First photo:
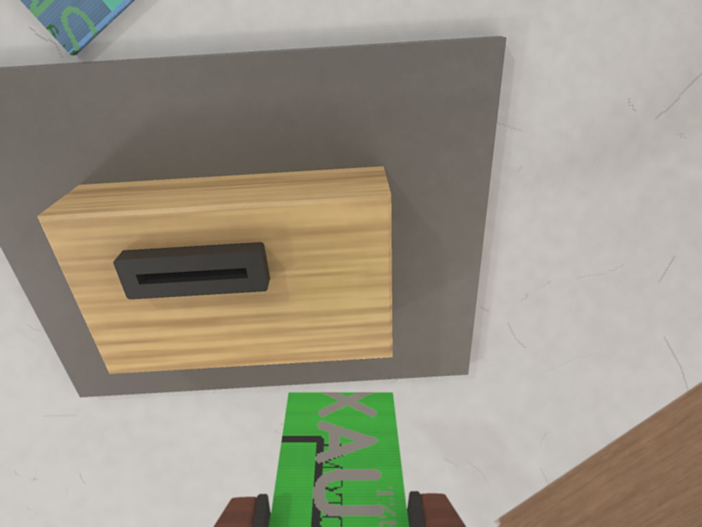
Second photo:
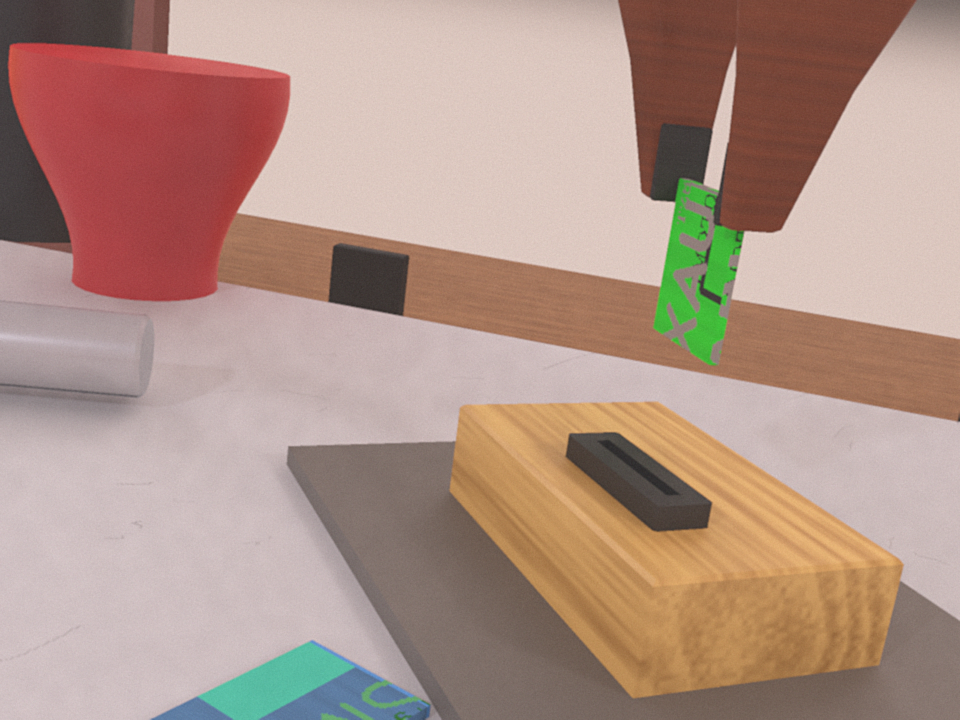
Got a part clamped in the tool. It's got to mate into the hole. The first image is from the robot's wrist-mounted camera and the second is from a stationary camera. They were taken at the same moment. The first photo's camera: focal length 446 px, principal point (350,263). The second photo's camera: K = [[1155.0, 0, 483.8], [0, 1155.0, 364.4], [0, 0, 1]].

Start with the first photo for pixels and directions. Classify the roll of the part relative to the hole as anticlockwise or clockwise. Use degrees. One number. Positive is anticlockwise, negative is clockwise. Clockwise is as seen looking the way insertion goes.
-4
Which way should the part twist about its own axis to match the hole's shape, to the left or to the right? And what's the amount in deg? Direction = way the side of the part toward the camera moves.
4° left
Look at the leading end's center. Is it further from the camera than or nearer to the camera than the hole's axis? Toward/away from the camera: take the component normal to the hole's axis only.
further
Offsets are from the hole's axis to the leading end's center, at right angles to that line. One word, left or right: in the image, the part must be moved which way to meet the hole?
left
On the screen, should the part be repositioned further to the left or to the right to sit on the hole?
It should be repositioned further to the left.
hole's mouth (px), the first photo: (192,276)
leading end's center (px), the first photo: (340,394)
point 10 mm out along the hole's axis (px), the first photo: (178,302)
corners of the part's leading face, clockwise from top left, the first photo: (288,391), (392,391), (392,397), (289,397)
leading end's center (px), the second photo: (684,346)
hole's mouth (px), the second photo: (636,466)
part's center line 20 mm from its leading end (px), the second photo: (702,249)
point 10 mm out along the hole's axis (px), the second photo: (645,411)
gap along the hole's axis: 12 mm
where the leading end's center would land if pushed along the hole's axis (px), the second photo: (674,402)
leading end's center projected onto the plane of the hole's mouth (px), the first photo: (340,358)
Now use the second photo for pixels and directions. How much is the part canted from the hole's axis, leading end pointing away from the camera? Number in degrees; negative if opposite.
1
